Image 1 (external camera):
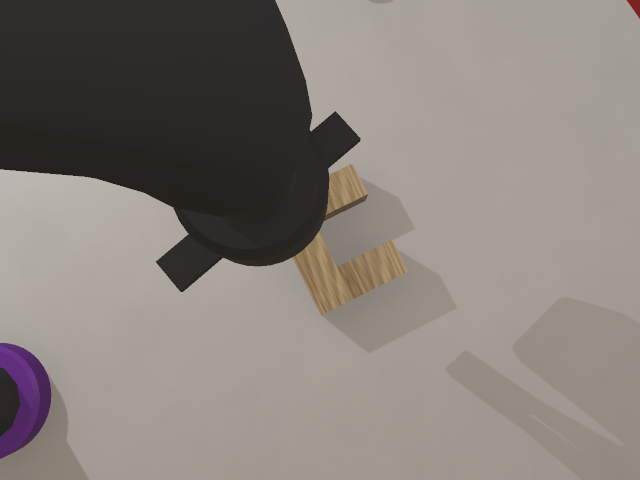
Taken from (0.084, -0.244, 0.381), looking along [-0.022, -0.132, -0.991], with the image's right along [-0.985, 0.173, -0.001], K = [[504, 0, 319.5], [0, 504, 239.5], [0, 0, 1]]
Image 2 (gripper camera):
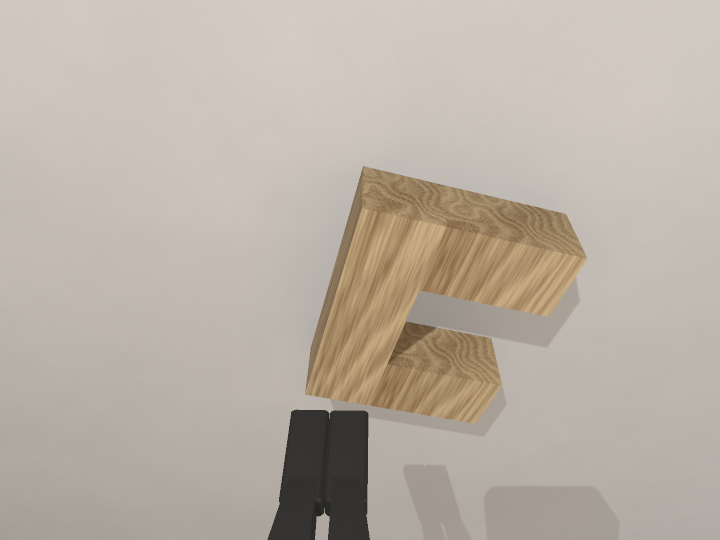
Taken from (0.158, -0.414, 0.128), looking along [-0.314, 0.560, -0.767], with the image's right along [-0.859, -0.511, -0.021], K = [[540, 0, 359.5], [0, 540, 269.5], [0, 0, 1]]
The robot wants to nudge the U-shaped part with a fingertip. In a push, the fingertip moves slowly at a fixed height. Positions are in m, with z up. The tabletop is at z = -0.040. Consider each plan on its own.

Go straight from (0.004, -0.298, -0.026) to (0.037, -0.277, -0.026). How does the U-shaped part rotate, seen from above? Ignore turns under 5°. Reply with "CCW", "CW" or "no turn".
CW

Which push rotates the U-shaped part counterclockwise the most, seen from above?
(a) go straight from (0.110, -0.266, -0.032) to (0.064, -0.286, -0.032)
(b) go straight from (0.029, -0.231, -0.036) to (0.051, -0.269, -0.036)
(a)

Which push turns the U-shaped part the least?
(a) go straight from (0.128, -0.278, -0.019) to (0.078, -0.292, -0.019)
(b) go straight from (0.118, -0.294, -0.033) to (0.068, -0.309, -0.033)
(a)

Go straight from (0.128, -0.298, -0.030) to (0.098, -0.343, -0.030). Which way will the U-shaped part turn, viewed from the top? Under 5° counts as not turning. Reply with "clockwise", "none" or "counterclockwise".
clockwise

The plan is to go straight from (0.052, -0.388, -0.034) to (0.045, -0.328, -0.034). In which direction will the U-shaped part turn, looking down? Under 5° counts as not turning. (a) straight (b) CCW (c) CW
c

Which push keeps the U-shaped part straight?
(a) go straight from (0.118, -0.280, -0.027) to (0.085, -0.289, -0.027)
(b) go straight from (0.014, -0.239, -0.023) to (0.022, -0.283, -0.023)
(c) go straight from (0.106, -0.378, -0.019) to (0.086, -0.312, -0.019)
(a)
